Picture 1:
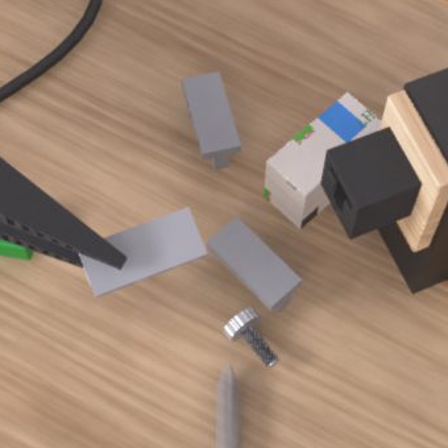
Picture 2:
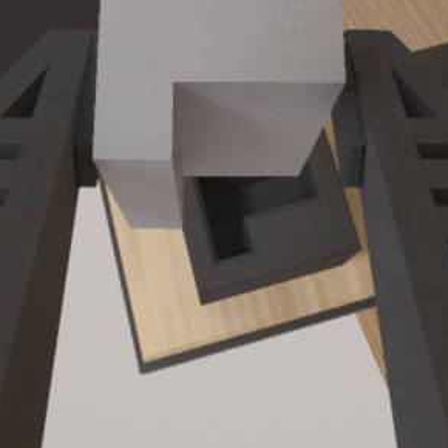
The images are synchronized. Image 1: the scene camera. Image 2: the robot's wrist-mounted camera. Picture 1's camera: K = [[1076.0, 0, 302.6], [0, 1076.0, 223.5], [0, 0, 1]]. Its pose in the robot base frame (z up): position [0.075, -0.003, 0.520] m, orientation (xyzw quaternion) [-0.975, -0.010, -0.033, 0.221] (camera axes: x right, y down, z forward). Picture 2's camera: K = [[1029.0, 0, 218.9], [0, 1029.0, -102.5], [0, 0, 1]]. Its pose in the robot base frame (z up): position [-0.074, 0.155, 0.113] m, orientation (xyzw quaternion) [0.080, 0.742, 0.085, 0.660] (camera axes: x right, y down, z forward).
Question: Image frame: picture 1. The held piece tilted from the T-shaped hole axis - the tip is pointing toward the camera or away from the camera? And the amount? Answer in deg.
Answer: 0°

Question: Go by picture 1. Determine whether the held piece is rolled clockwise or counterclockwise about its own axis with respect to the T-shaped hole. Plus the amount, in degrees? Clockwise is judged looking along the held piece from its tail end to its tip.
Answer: 15° clockwise

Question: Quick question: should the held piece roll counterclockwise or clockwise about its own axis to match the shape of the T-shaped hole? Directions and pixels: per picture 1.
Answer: Counterclockwise

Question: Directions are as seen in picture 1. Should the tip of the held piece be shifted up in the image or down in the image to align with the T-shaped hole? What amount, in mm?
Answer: 6.4 mm down

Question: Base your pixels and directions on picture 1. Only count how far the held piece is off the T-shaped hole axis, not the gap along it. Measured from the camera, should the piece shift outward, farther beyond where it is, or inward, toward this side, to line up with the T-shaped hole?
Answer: Outward

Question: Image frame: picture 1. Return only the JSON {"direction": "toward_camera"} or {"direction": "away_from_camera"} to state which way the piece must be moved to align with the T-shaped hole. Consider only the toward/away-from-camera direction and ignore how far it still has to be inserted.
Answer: {"direction": "away_from_camera"}
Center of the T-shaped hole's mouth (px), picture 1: [338, 195]
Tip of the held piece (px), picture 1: [195, 235]
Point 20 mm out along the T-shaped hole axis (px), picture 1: [297, 211]
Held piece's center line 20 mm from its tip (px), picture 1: [151, 251]
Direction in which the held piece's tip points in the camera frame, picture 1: [0.91, -0.35, 0.23]
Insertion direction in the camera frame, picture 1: [0.90, -0.35, 0.24]
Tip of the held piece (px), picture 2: [215, 143]
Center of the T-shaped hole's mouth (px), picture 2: [258, 187]
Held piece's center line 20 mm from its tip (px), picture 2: [217, 108]
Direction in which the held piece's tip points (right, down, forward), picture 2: [-0.01, 0.41, 0.91]
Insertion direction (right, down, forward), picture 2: [-0.01, 0.42, 0.91]
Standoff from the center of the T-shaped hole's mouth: 66.5 mm
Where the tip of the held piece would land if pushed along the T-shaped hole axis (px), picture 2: [214, 216]
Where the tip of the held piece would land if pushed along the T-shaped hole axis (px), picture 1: [337, 180]
